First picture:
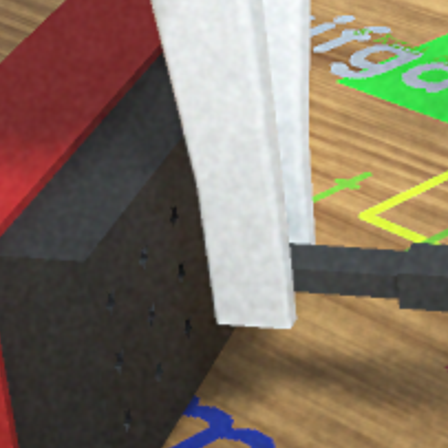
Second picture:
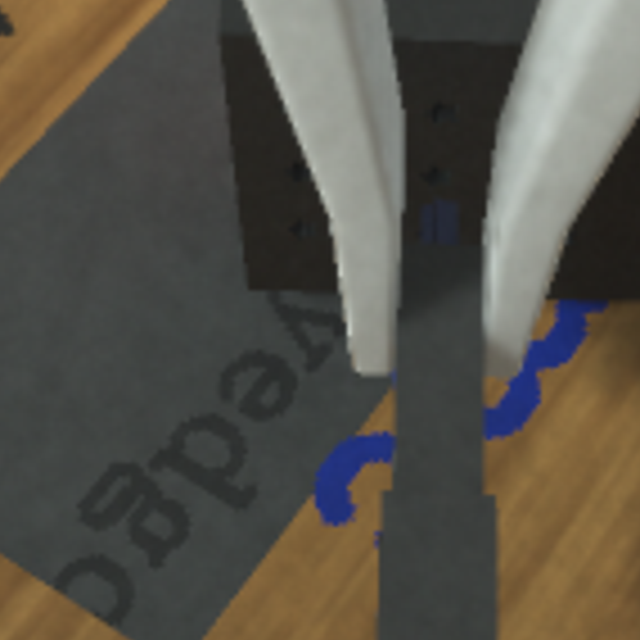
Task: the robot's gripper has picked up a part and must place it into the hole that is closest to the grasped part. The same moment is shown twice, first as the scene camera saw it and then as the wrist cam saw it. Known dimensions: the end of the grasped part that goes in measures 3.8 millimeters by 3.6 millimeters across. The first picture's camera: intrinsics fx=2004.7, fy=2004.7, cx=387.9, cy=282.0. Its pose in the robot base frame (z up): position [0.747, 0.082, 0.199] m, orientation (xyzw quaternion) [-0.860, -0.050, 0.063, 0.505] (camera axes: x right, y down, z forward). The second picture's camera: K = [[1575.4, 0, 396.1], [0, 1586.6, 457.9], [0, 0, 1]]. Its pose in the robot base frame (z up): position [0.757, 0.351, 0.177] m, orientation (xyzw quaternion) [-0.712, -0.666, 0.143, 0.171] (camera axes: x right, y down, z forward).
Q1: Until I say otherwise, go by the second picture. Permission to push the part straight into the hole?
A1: Yes. It's lined up and straight, so slide it straight in.
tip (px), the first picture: (210, 261)
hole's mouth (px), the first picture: (143, 256)
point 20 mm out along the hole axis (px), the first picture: (257, 264)
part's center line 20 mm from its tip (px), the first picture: (326, 269)
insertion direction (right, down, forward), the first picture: [-0.97, -0.07, 0.24]
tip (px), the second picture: (441, 207)
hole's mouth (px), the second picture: (442, 113)
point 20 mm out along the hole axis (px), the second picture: (440, 275)
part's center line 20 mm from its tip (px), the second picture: (438, 379)
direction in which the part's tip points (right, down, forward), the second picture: [0.02, -0.90, 0.43]
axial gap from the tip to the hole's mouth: 11.8 mm
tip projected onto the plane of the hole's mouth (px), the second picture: (442, 113)
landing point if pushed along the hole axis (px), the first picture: (143, 256)
